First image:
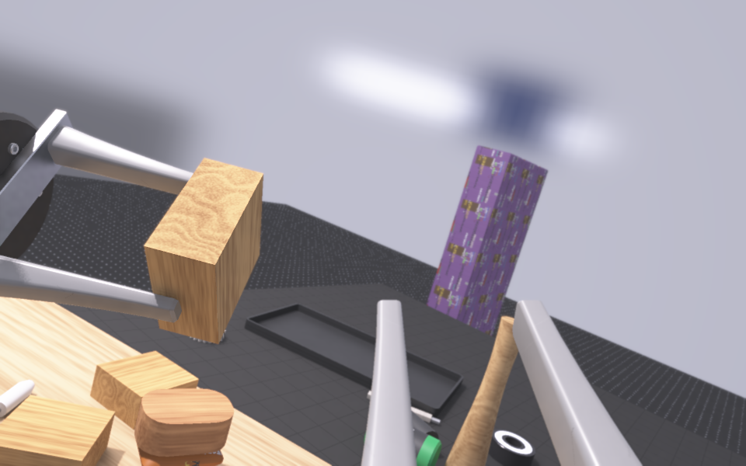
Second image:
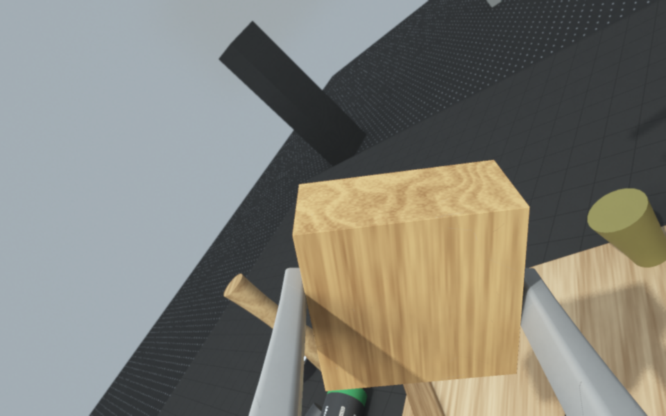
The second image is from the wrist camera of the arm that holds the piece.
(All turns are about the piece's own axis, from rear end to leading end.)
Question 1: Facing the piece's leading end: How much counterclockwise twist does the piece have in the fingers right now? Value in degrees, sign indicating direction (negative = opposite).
-8
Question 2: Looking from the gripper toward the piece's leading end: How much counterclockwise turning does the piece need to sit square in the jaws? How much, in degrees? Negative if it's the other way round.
-8
